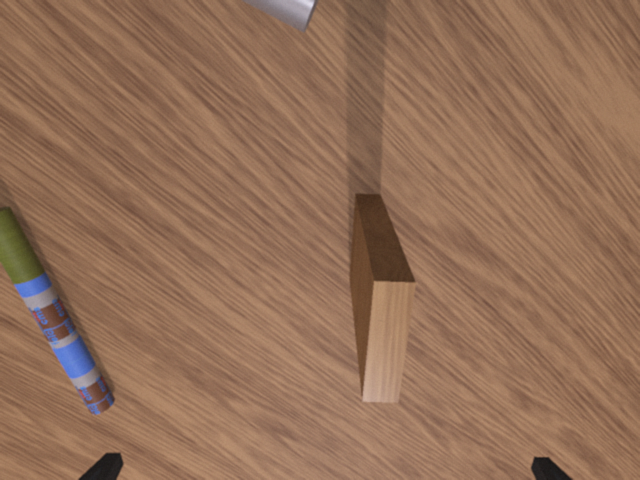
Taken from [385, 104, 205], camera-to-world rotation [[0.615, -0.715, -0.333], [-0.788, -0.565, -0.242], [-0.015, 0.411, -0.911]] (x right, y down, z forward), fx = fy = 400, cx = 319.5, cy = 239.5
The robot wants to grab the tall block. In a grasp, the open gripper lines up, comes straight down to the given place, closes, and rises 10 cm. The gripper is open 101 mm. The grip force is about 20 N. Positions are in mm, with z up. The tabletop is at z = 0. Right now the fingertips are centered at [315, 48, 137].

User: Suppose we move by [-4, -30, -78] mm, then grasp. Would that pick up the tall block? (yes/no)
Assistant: yes
